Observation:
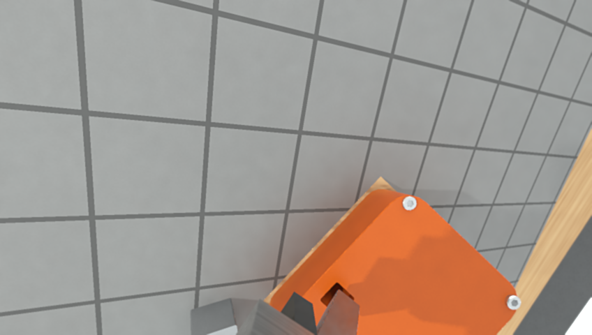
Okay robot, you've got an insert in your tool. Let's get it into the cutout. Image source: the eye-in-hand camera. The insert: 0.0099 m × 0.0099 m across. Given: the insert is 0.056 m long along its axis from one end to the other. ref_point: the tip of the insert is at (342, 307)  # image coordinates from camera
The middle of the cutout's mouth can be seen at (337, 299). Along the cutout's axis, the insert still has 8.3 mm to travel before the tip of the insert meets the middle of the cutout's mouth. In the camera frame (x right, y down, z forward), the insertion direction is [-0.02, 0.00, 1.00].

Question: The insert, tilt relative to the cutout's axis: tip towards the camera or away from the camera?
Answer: Away
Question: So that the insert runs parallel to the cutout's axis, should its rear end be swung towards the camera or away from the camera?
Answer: Away
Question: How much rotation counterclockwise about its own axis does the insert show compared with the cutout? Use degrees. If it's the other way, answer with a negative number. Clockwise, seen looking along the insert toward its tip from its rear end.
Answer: 10
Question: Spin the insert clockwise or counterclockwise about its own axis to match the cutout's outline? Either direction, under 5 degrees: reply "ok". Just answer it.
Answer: Clockwise
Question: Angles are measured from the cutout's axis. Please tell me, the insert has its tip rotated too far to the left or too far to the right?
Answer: Too far to the right.
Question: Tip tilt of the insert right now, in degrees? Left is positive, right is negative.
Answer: -10°
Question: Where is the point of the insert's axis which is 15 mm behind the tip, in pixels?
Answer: (338, 319)
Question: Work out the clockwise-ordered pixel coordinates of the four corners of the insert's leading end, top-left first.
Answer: (338, 288), (360, 305), (346, 327), (325, 310)
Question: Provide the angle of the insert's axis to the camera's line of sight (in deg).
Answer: 15
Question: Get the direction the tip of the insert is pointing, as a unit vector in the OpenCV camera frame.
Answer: [0.25, 0.22, 0.94]
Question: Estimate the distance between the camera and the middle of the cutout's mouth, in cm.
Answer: 13.0 cm
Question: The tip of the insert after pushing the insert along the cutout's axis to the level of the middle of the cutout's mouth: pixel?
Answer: (338, 297)
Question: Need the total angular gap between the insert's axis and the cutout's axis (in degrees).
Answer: 20
